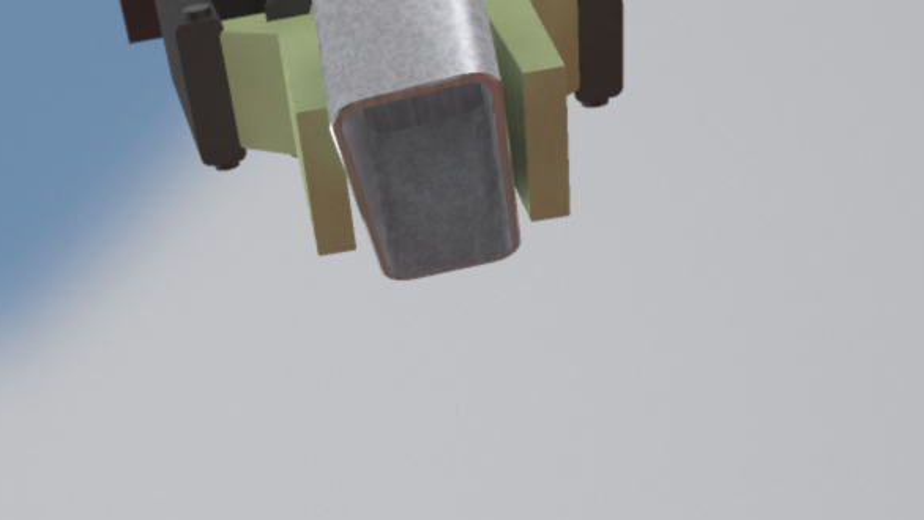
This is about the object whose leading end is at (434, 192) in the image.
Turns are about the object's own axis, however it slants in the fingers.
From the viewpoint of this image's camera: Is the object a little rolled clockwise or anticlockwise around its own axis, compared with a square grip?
Anticlockwise
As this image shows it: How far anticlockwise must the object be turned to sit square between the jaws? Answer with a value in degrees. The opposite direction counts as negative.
-7
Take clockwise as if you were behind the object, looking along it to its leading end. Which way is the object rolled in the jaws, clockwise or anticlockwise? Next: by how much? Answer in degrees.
Clockwise, 7°
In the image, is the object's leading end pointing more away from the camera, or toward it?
Toward
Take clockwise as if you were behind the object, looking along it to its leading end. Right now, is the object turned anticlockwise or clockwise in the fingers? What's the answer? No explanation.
Clockwise
